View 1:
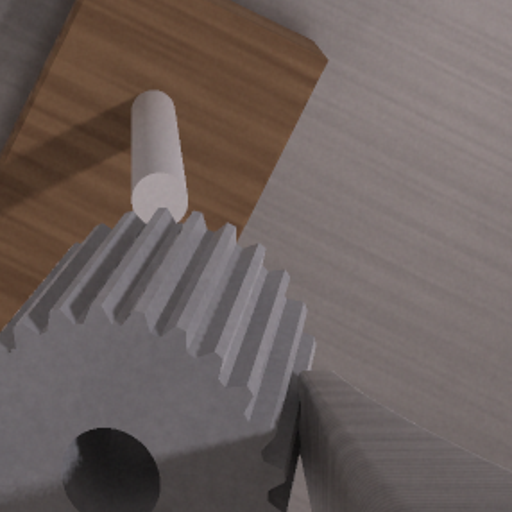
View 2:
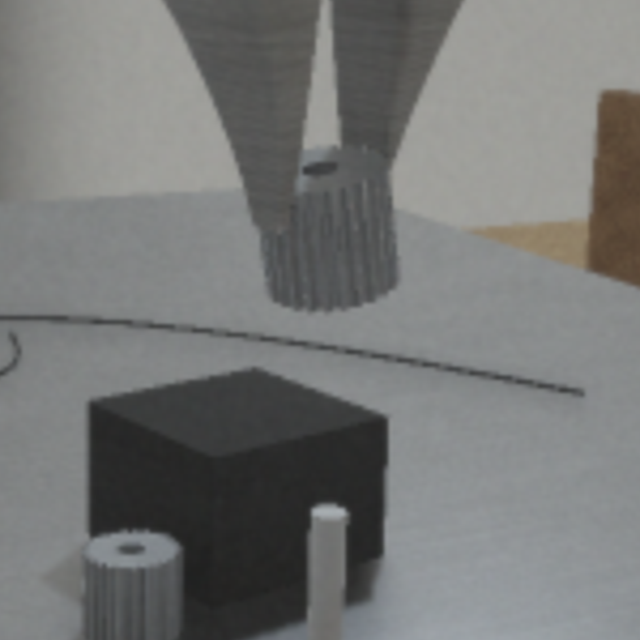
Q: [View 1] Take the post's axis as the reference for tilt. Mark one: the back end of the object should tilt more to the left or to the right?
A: right

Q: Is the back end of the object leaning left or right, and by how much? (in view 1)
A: Left, 13°

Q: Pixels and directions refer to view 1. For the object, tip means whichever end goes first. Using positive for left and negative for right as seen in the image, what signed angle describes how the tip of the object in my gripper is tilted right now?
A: -13°

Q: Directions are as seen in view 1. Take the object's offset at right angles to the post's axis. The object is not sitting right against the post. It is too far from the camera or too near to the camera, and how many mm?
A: Too near to the camera, by 0.8 mm.
